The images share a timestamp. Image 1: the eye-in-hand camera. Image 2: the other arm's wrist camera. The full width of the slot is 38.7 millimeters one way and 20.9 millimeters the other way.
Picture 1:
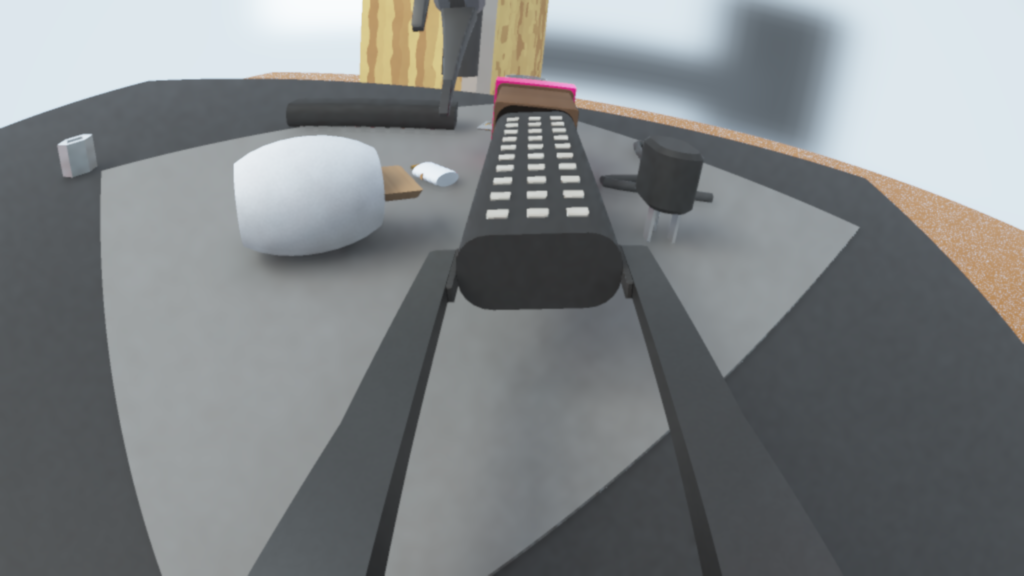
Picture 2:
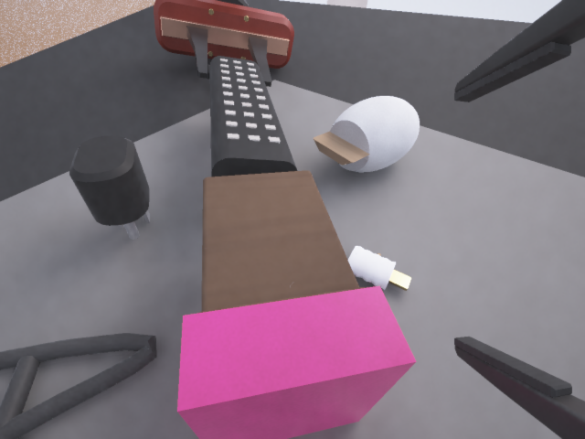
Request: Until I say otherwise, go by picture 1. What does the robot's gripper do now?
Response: Roll the gripped remote control 8 degrees clockwise, as seen from its rear end. Then push it straight in.

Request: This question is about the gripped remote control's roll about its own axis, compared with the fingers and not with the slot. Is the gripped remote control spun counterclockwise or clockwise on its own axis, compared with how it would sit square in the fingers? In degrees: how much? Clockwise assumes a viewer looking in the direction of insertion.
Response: 0 degrees
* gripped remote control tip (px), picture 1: [535, 132]
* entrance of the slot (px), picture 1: [534, 127]
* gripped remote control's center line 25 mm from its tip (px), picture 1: [535, 145]
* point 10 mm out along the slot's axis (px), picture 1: [535, 132]
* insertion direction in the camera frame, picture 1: [0.03, -0.51, 0.86]
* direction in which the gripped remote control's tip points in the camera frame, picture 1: [0.03, -0.51, 0.86]
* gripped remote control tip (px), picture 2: [255, 178]
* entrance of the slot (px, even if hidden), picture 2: [259, 196]
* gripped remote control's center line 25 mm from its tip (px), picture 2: [250, 148]
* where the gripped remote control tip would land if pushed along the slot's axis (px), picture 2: [259, 195]
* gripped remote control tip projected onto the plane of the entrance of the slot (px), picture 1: [534, 126]
